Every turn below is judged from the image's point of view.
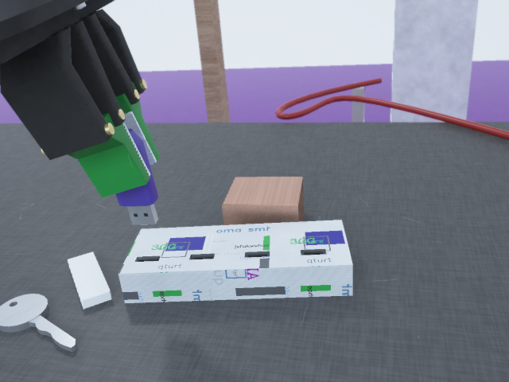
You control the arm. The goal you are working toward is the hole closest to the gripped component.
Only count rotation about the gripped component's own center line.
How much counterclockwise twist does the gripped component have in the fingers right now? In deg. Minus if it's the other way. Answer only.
-9
